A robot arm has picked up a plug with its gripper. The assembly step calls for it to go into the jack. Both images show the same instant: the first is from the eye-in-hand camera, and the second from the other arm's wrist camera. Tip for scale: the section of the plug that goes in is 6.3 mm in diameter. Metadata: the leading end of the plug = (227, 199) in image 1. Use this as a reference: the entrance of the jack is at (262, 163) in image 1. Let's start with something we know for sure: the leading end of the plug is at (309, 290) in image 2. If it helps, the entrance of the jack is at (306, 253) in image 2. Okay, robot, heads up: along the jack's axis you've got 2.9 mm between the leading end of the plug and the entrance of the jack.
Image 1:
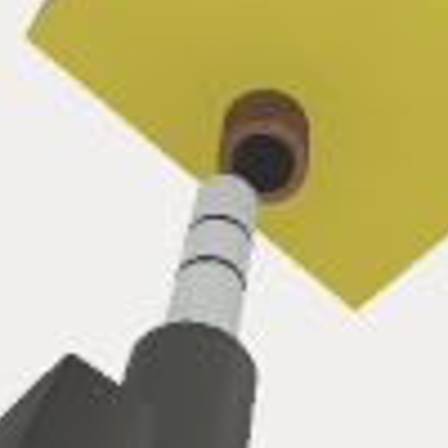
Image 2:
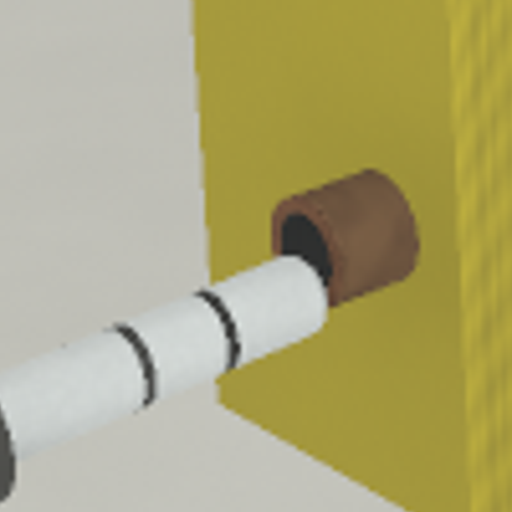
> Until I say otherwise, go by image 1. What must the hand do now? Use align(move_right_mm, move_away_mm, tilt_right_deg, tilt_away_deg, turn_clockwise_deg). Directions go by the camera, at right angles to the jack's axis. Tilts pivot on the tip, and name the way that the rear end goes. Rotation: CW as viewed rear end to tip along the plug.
align(3.1, -2.9, 2, 1, 0)
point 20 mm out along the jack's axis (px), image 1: (252, 270)
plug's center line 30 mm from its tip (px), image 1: (192, 375)
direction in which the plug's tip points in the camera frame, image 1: [0.07, -0.61, 0.79]
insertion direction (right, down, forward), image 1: [0.04, -0.63, 0.77]
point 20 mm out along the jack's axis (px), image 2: (92, 332)
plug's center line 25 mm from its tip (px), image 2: (34, 406)
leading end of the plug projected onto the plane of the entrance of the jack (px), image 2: (339, 278)
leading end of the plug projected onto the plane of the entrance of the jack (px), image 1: (229, 185)
